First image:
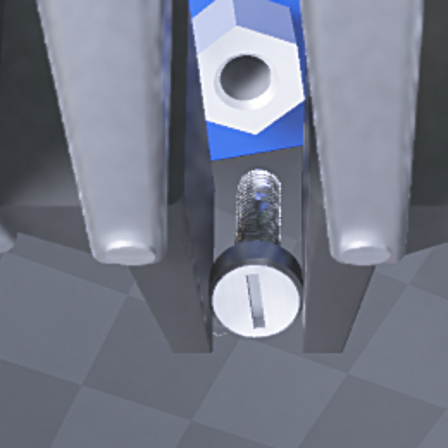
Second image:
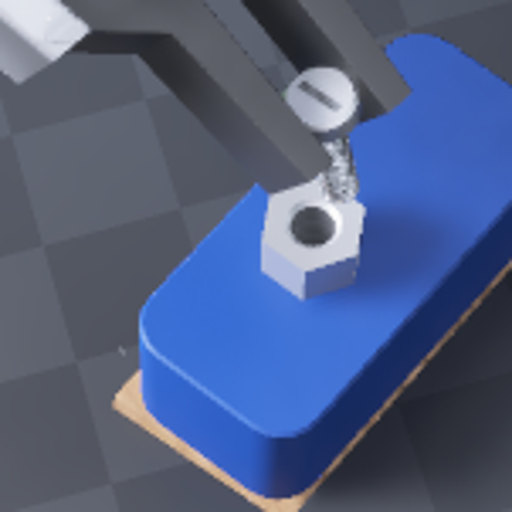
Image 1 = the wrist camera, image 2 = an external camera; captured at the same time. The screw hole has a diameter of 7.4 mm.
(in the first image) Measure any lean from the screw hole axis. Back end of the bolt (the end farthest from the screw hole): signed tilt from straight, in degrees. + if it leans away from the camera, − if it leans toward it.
-8°

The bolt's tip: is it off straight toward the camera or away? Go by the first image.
Away, by 8°.

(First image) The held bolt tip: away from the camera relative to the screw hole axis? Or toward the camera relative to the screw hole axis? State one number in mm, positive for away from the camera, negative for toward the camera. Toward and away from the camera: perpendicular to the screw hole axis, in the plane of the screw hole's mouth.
5

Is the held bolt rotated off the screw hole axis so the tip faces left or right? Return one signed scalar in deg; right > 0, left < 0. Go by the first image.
5

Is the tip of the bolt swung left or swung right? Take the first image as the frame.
It's swung right.
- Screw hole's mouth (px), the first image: (246, 82)
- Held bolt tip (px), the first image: (259, 188)
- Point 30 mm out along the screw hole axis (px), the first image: (265, 216)
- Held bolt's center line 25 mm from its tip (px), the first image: (256, 294)
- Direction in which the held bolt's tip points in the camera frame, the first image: [0.00, -0.65, 0.76]
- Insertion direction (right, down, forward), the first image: [-0.10, -0.74, 0.66]
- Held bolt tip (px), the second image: (340, 188)
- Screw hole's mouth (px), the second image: (313, 223)
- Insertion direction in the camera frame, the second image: [-0.05, 0.44, 0.89]
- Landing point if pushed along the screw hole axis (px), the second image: (335, 242)
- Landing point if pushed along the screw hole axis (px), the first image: (248, 112)

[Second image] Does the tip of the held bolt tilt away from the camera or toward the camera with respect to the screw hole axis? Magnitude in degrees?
Toward, 1°
